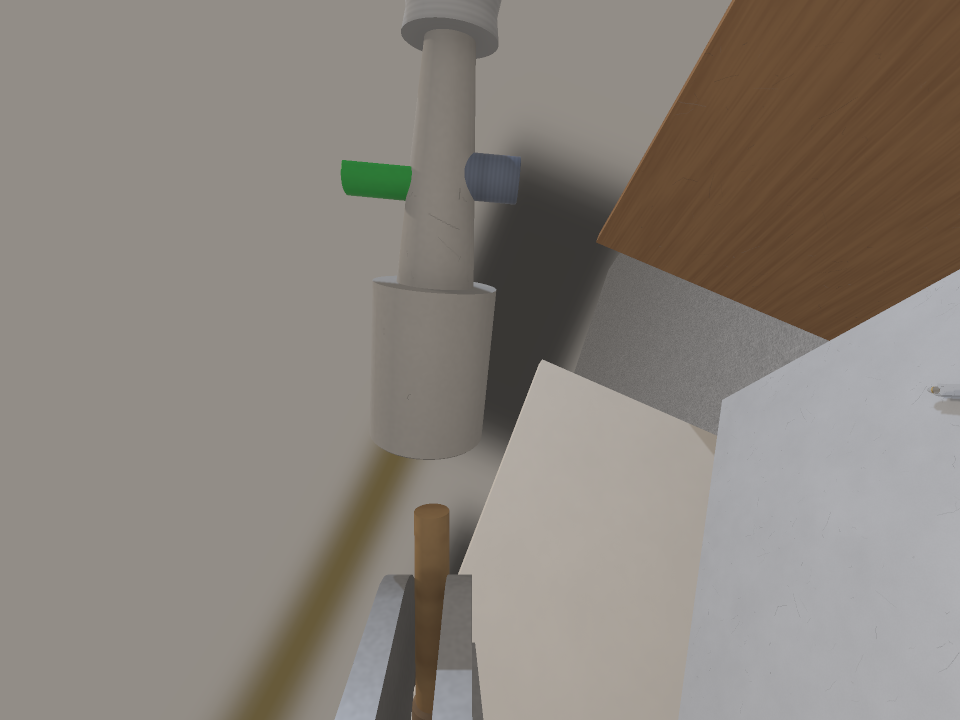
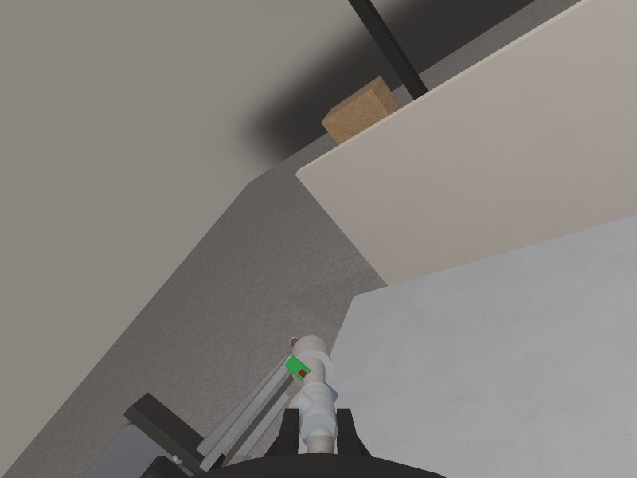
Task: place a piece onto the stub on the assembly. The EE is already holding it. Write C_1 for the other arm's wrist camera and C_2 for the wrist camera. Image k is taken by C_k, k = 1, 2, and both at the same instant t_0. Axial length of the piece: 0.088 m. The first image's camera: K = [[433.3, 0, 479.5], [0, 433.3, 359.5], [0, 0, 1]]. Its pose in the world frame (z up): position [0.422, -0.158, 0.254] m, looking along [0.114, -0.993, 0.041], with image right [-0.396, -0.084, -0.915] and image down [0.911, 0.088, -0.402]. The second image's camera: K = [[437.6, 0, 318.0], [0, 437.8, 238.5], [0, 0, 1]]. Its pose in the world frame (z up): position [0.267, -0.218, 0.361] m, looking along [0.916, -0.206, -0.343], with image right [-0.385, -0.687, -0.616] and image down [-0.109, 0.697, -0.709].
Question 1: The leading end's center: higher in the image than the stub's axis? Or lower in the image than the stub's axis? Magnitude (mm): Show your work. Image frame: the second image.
Leading end at (310, 353), stub at (308, 354)
Gap along the axis ≈ 11.8 mm
Pushed straight on, it lands at (308, 351)
Its miss has a component of 2.8 px up in the image
Scale that way ≈ 2.17 px/mm
Offset = 2.8 / 2.17 = 1.3 mm
Answer: higher, 1.3 mm
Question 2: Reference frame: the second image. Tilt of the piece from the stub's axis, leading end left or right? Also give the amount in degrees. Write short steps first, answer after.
Leading end at (310, 353)
50 mm back along its center line: (315, 397)
If it were straight, that would be at (324, 365)
The difference has a component of 9.0 px left
At about 2.96 px/mm, that's 9.0 / 2.96 = 3.0 mm
Its rear end leans asin(3.0 / 50) = 3° that way, so its leading end points right
Answer: right, 3 degrees
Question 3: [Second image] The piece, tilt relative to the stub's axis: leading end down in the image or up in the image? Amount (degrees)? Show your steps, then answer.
Leading end at (310, 353)
50 mm back along its center line: (315, 397)
If it were straight, that would be at (324, 365)
The difference has a component of 32.6 px down in the image
At about 3.11 px/mm, that's 32.6 / 3.11 = 10.5 mm
Its rear end leans asin(10.5 / 50) = 12° that way, so its leading end points up in the image
Answer: up, 12 degrees
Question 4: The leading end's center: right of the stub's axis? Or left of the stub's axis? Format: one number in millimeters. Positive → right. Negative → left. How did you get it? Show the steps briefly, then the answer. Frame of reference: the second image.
Leading end at (310, 353), stub at (308, 354)
Gap along the axis ≈ 11.8 mm
Pushed straight on, it lands at (308, 351)
Its miss has a component of 0.2 px left
Scale that way ≈ 2.1 px/mm
Offset = 0.2 / 2.1 = 0.1 mm
Answer: -0.1
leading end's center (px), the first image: (426, 432)
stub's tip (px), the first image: (431, 510)
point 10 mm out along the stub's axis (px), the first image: (431, 445)
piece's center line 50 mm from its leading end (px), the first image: (449, 45)
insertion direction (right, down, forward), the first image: [-0.01, 1.00, 0.09]
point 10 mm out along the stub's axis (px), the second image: (310, 356)
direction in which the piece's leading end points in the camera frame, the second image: [-0.05, -0.03, 1.00]
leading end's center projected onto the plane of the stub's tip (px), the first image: (426, 508)
